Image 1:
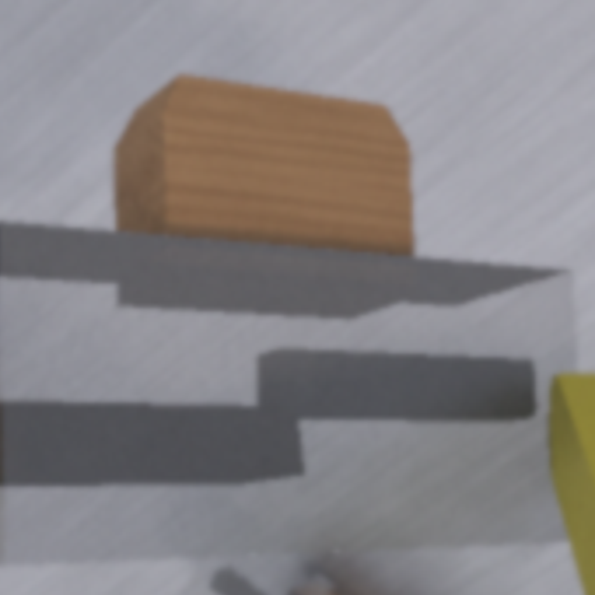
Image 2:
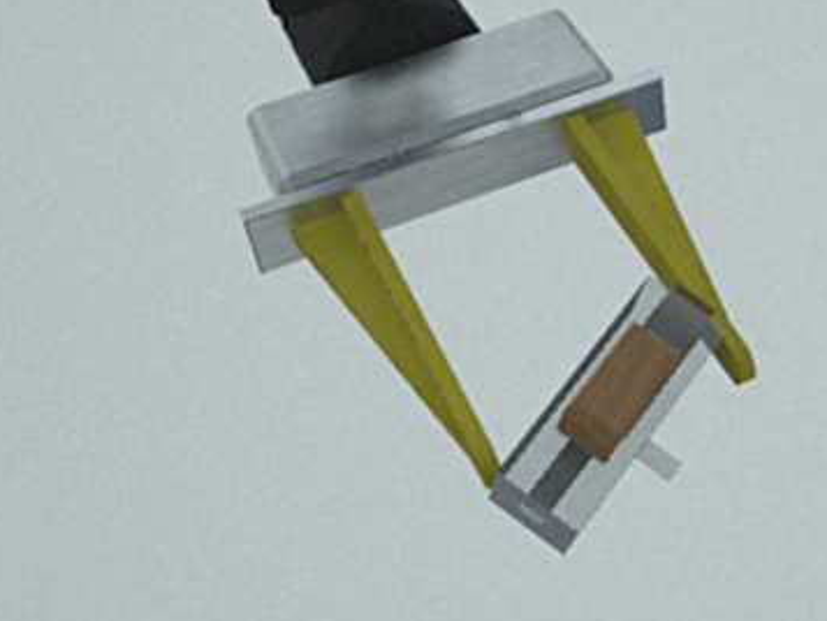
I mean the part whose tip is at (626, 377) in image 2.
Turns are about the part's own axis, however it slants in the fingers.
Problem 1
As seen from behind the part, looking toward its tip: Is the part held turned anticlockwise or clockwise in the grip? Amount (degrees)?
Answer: 30.1° clockwise
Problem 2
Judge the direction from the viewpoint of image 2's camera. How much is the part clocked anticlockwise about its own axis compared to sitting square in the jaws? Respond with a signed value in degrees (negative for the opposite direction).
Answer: 30.1
